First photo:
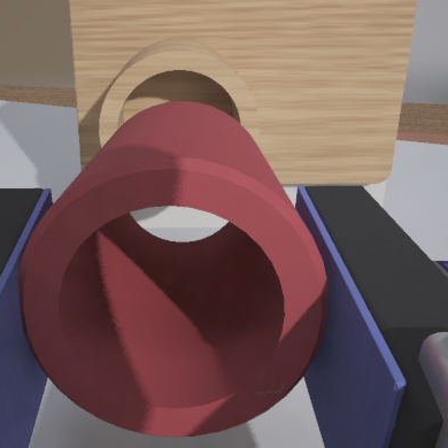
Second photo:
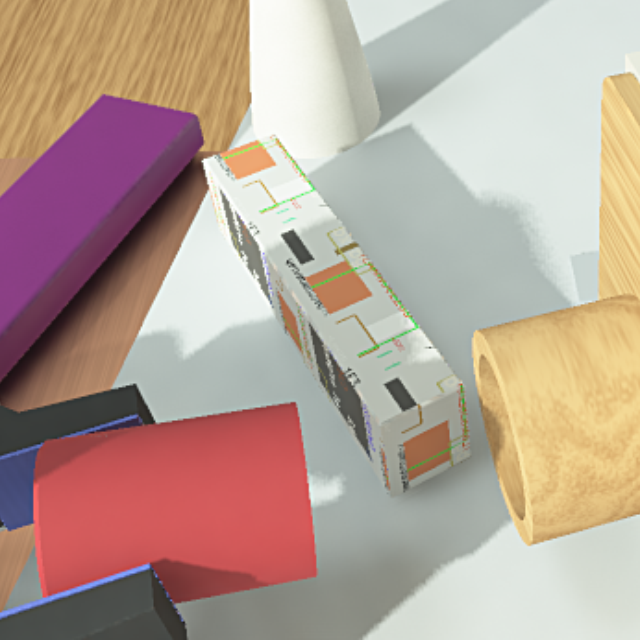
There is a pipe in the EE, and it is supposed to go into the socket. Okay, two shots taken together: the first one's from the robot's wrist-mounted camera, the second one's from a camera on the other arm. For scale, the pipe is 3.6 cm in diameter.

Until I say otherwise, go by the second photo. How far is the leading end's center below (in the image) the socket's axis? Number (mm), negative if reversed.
0

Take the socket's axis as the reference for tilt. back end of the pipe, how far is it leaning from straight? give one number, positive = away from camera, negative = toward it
-3°

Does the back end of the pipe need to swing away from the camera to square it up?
Yes
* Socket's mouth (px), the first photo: (179, 132)
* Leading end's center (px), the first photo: (181, 185)
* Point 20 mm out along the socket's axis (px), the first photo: (180, 153)
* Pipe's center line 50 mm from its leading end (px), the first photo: (170, 309)
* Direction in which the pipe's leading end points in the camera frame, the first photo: [0.04, -0.26, 0.97]
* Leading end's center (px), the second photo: (305, 487)
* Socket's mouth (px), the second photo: (501, 436)
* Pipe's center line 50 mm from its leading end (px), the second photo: (52, 531)
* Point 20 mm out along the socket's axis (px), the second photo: (411, 460)
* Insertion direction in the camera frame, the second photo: [0.95, -0.20, 0.23]
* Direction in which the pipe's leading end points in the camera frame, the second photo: [0.96, -0.11, 0.25]
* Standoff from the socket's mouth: 43 mm
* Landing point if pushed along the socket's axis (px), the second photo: (501, 436)
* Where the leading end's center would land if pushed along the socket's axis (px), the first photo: (179, 132)
